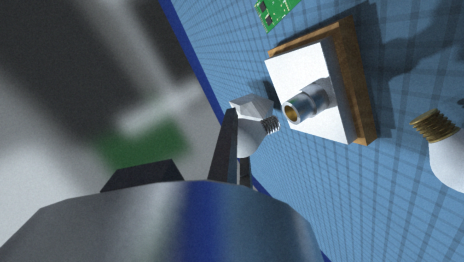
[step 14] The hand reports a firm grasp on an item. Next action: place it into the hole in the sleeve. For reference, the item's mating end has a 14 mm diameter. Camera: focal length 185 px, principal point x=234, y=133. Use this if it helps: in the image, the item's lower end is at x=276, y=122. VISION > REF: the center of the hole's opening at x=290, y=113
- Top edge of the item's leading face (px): x=273, y=115
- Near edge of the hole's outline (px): x=294, y=110
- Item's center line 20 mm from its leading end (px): x=254, y=132
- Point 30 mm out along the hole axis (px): x=260, y=132
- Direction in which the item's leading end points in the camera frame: [0.91, -0.39, 0.13]
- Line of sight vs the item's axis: 69°

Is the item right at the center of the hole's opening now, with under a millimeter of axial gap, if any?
No
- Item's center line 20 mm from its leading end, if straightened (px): x=256, y=135
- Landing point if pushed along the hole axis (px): x=289, y=114
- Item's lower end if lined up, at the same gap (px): x=277, y=121

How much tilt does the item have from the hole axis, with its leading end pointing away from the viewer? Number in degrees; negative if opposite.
-3

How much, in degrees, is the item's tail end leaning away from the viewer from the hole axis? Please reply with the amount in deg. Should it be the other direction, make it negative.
3

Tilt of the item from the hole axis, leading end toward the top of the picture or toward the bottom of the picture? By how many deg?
9° down

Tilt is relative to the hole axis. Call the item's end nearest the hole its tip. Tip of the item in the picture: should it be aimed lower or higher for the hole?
higher
